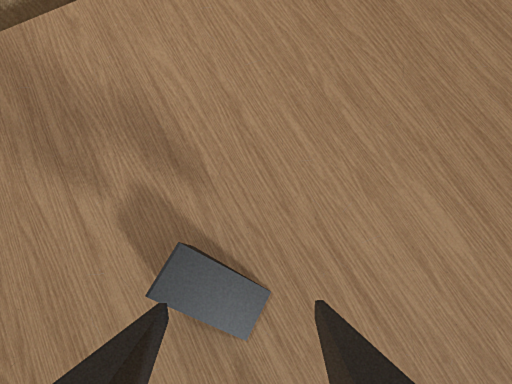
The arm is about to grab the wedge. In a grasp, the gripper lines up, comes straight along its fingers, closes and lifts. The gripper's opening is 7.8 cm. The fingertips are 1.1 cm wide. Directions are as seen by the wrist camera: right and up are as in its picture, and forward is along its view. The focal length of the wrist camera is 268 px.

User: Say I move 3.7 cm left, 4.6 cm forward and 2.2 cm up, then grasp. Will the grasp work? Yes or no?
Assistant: No

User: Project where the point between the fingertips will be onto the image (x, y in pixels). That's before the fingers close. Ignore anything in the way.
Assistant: [192, 249]

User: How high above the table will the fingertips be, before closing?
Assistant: 2.6 cm

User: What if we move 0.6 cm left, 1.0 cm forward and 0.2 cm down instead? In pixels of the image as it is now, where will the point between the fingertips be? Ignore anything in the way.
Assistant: [231, 305]

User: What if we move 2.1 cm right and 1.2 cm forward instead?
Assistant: [278, 300]

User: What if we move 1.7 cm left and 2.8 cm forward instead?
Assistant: [216, 290]

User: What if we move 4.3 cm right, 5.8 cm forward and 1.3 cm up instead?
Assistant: [302, 258]

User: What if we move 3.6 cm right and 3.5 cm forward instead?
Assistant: [298, 286]

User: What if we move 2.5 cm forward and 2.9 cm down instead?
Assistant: [243, 338]

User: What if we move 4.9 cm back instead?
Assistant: [233, 371]
